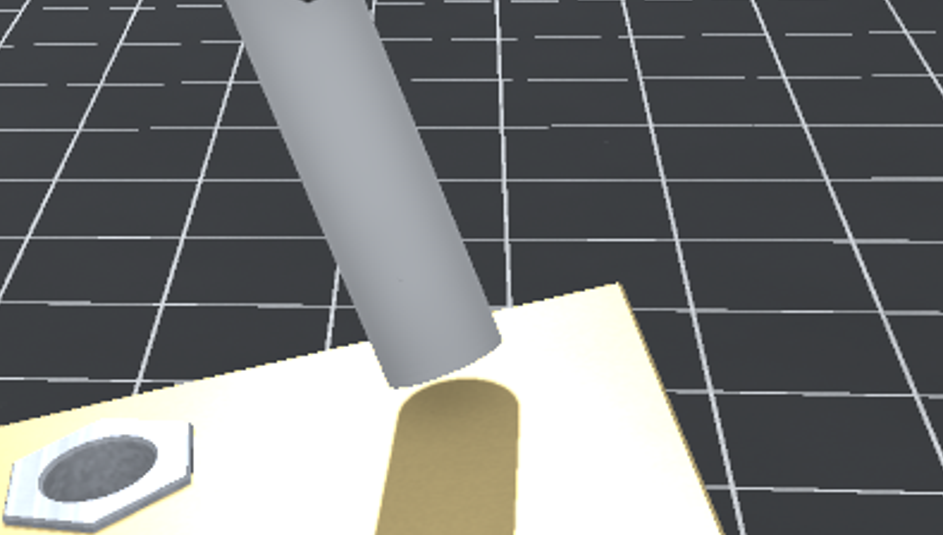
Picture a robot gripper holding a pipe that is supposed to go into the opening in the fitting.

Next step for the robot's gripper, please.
Tilt the pipe's rear end 8 degrees right and 16 degrees toward the camera, pivoting on its tip. Shift the pipe 0.0428 m left and 0.0041 m away from the camera. Then push it straight in.

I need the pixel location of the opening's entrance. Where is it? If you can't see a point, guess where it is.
(97, 468)

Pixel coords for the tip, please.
(444, 362)

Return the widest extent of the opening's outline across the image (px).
117 px

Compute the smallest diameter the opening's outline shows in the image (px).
53 px

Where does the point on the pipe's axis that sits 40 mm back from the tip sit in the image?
(311, 40)

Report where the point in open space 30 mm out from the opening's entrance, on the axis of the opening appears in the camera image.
(25, 246)

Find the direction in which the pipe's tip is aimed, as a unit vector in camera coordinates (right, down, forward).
[0.42, 0.89, 0.20]

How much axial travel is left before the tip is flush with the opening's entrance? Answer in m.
0.0033 m

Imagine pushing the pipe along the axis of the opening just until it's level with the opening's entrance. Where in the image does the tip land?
(450, 386)

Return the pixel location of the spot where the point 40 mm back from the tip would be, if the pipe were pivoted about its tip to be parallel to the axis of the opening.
(372, 36)

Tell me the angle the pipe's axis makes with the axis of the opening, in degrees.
18 degrees
